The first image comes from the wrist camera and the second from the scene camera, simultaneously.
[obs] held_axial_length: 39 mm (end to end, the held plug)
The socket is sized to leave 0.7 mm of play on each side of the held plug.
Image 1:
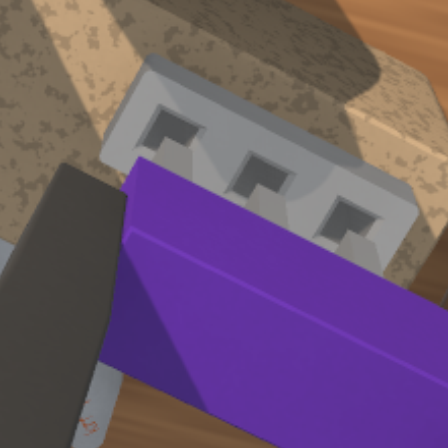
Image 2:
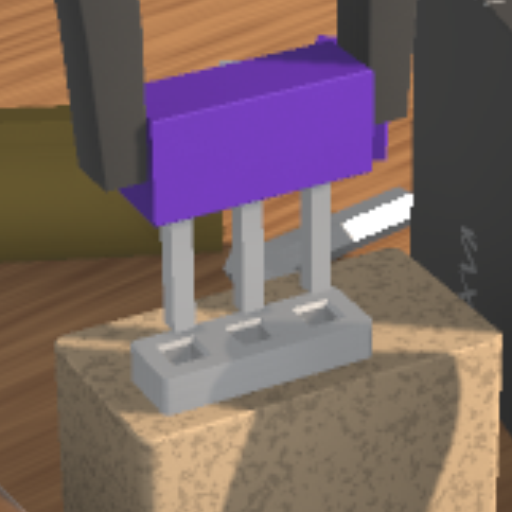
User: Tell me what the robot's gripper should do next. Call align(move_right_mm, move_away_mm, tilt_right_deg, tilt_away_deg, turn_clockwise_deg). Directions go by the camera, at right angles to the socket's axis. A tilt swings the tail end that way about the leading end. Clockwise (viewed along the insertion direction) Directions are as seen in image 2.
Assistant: align(0.5, 0.0, 0, 0, 0)
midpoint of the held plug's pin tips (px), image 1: (263, 203)
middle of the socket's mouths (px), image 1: (260, 184)
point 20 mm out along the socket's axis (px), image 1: (265, 257)
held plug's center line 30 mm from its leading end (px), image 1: (274, 327)
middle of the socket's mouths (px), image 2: (252, 331)
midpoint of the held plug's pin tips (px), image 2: (248, 306)
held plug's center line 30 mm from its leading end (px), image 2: (245, 134)
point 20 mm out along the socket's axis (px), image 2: (250, 219)
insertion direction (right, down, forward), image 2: [0.00, 0.90, 0.43]
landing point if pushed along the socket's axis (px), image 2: (249, 331)
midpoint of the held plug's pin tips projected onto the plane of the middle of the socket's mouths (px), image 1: (262, 187)
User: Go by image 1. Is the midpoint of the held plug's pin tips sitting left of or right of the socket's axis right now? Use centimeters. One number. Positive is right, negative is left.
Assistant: 0.03
